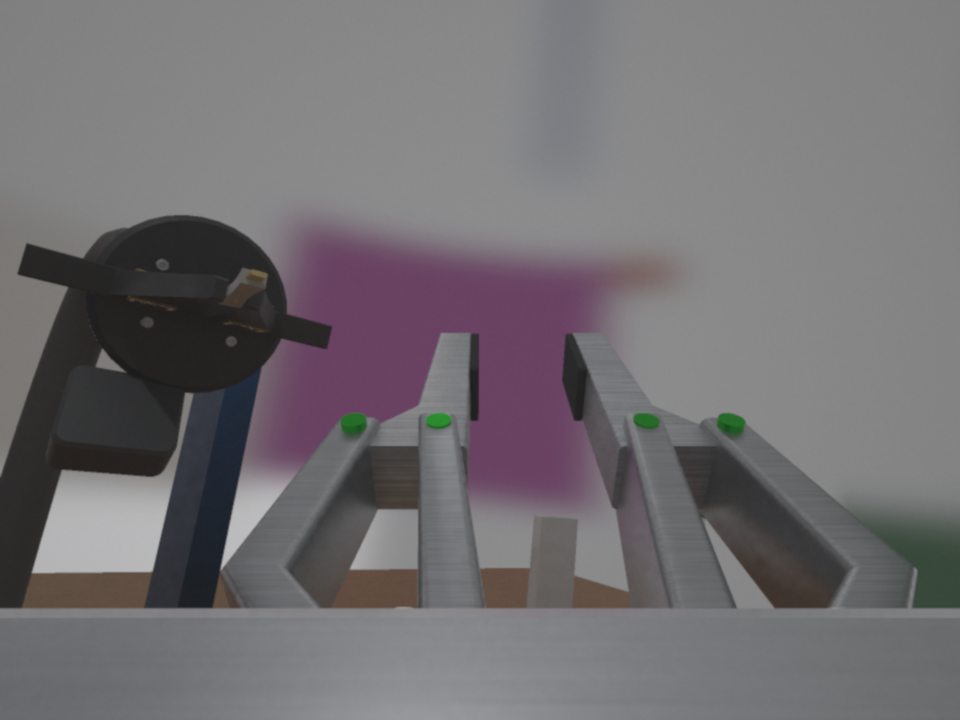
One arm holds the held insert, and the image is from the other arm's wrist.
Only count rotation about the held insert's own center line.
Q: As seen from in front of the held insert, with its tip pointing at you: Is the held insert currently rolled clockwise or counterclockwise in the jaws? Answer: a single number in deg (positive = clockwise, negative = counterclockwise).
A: -2
